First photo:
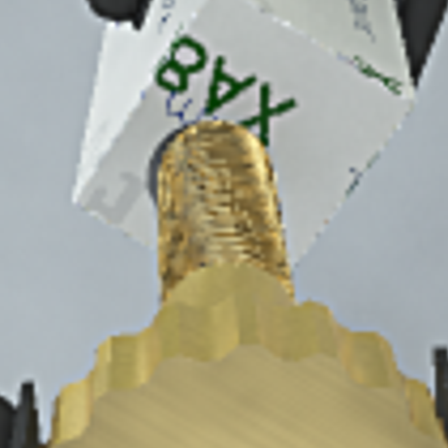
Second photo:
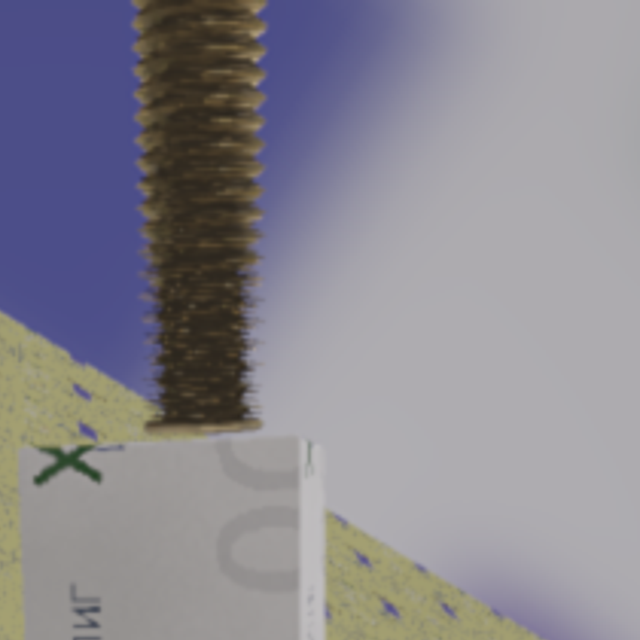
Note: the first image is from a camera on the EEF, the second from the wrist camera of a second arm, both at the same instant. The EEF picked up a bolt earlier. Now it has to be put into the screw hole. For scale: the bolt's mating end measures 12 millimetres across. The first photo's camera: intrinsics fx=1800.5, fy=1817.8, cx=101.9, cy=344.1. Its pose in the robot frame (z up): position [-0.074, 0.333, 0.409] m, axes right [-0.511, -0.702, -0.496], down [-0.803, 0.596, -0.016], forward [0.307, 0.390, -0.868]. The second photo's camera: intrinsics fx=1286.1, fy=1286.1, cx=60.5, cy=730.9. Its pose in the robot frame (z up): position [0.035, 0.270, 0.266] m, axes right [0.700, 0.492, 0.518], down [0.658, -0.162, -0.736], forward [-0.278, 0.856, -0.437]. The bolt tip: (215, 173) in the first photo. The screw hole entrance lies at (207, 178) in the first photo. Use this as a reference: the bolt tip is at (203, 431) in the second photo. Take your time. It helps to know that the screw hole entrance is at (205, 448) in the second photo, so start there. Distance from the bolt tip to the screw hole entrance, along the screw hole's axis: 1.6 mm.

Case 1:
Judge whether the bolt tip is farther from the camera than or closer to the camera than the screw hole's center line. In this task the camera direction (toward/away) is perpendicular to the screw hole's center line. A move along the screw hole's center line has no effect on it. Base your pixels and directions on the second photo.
Closer
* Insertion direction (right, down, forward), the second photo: [0.03, 0.99, 0.17]
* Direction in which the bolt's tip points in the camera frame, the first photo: [0.03, -0.40, 0.92]
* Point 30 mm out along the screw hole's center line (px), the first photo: (202, 315)
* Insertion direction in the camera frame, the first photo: [0.07, -0.49, 0.87]
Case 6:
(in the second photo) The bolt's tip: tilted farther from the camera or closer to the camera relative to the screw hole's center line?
Farther
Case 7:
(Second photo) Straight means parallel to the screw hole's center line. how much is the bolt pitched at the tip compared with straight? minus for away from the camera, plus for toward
-6.3°
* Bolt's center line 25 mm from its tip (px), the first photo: (223, 259)
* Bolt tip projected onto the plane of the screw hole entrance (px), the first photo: (215, 167)
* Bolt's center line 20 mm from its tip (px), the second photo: (200, 207)
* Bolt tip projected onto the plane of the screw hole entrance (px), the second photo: (203, 448)
